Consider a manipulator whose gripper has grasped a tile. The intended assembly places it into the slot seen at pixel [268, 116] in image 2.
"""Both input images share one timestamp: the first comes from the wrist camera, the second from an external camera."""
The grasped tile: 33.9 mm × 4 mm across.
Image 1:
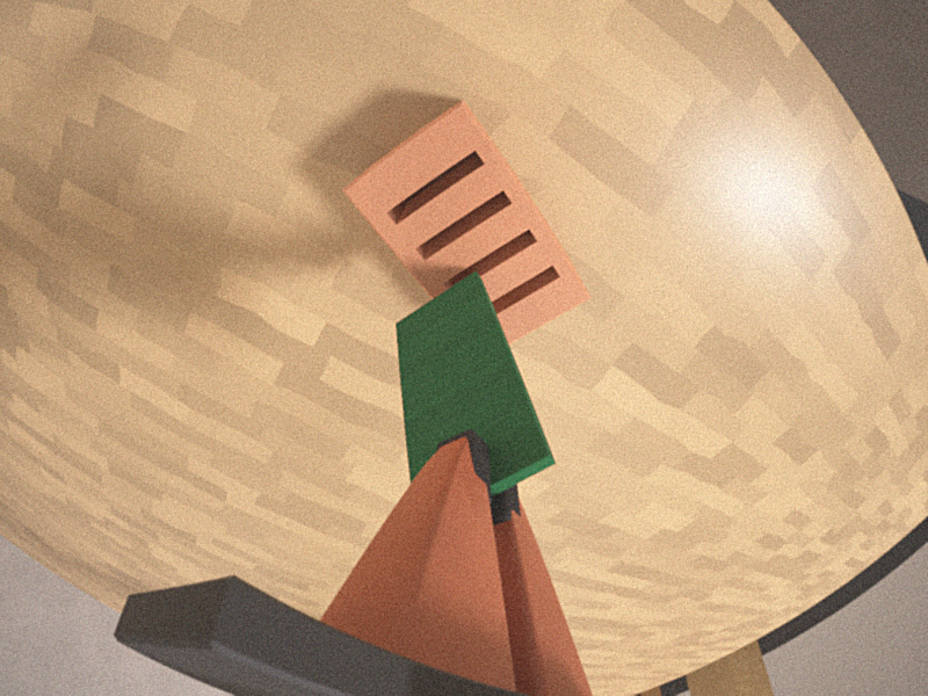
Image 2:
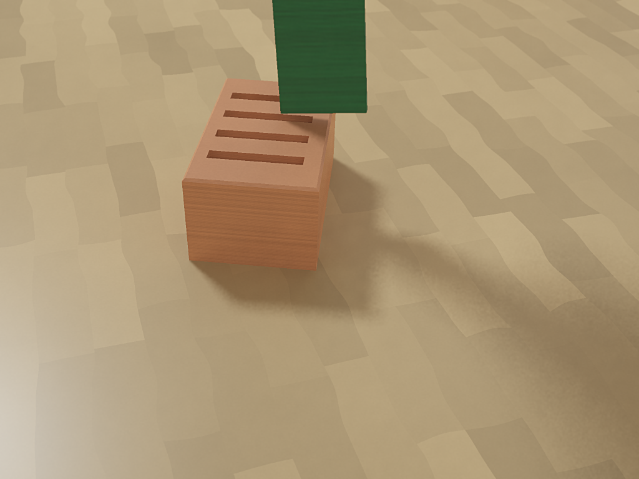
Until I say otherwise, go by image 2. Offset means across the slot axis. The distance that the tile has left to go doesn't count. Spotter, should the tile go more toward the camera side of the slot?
No

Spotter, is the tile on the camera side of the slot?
Yes

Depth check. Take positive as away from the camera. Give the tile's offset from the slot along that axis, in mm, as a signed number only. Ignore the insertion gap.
-1.7

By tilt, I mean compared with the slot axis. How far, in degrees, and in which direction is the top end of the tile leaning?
4° to the left

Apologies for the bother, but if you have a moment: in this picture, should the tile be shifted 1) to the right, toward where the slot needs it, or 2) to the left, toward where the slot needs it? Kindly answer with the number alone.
2

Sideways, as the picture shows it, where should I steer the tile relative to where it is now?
Further left

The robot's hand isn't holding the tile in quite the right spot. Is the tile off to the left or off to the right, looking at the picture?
It's off to the right.

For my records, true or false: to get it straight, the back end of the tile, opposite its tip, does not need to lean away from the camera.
True
